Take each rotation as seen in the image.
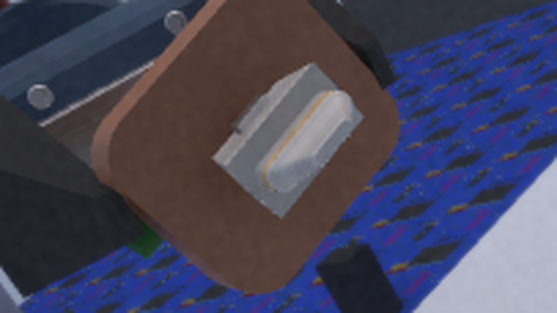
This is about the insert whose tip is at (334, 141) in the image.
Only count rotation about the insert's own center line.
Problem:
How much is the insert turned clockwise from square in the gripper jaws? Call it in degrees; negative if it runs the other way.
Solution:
-17
